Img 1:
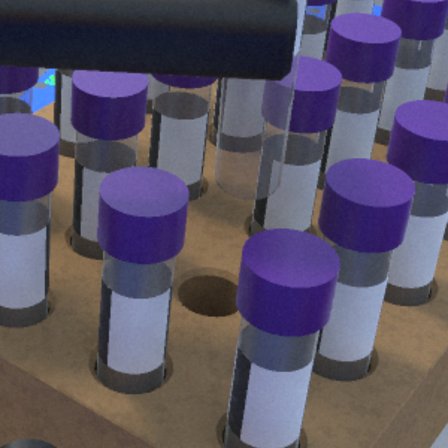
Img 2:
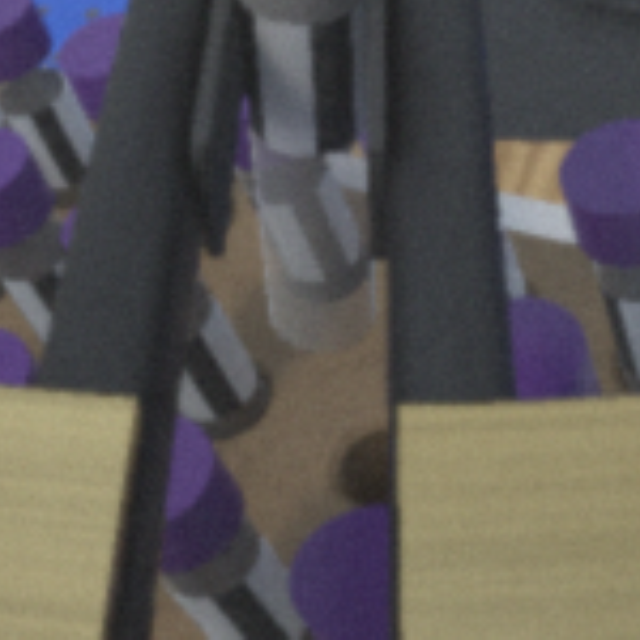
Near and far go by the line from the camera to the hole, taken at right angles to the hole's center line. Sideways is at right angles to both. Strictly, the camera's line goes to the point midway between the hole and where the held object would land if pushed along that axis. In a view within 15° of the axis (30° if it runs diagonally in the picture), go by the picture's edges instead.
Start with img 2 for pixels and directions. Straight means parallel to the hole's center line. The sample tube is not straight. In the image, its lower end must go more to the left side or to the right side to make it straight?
right
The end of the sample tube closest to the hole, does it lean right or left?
It leans left.
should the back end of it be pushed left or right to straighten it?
left
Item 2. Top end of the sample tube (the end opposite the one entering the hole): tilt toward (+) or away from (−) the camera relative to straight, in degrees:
7°
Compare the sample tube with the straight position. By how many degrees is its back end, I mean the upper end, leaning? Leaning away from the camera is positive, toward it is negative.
-7°
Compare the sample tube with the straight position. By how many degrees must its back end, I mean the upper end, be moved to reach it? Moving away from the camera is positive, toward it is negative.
+7°
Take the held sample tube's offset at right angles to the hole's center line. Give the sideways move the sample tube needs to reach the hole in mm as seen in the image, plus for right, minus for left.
-2.2 mm
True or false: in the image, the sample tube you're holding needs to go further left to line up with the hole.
True
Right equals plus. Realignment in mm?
-2.2 mm
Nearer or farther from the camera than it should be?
farther
